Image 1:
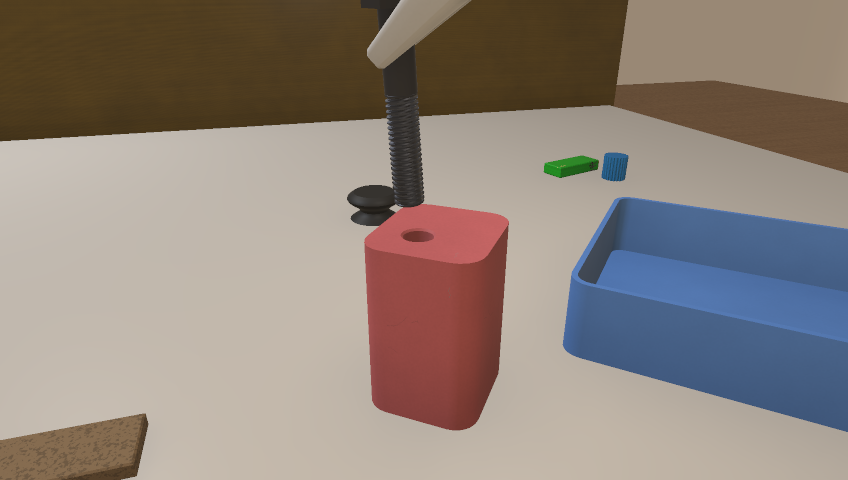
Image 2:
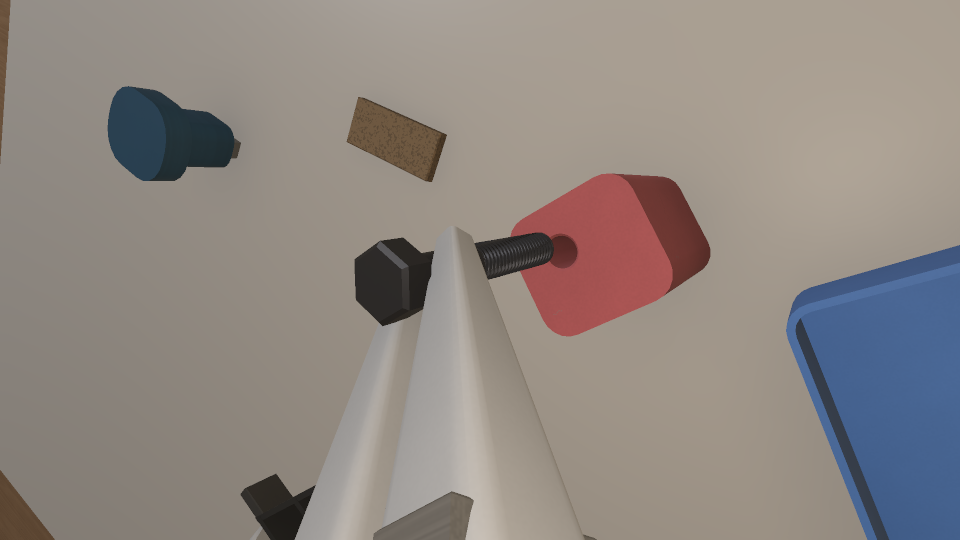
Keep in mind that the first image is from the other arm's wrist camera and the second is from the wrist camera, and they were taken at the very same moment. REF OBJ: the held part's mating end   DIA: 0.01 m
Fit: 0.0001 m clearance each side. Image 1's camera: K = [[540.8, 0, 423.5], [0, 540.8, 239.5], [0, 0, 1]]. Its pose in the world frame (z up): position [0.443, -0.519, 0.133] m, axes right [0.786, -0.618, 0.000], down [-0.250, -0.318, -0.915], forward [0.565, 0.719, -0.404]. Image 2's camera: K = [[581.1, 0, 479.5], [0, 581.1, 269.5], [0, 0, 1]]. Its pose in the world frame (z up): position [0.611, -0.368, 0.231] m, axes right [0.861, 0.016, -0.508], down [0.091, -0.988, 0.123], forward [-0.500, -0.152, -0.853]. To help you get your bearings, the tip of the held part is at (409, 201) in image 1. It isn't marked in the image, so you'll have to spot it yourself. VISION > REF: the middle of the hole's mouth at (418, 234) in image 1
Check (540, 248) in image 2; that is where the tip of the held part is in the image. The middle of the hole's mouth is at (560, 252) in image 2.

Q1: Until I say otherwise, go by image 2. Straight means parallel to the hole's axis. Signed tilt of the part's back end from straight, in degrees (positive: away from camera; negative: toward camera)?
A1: +6°

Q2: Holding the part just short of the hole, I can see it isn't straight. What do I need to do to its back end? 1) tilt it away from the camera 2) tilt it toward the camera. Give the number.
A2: 2

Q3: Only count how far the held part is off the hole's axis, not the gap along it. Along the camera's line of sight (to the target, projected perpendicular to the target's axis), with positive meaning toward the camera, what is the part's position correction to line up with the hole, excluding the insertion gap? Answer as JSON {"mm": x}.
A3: {"mm": 1.2}

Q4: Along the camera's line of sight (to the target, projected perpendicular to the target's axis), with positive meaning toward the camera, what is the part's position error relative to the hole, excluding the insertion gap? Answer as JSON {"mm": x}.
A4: {"mm": -1.2}

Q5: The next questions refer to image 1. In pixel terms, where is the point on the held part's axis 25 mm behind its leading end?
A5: (403, 125)

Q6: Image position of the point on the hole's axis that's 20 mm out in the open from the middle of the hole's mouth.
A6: (418, 176)

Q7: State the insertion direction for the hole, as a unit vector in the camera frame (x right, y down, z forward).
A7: [0.00, 0.91, 0.40]

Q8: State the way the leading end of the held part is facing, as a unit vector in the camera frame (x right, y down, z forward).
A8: [0.06, 0.88, 0.48]

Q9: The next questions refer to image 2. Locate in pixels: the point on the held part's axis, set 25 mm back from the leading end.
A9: (491, 259)

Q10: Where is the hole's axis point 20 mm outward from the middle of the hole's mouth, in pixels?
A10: (533, 259)

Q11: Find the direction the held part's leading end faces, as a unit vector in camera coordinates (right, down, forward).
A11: [0.59, -0.14, 0.80]

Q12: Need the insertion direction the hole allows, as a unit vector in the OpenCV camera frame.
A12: [0.51, -0.12, 0.85]

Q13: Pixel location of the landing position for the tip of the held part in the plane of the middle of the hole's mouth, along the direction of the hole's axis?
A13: (555, 245)

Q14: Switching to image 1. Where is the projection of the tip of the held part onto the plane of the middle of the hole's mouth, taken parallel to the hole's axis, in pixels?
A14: (409, 234)
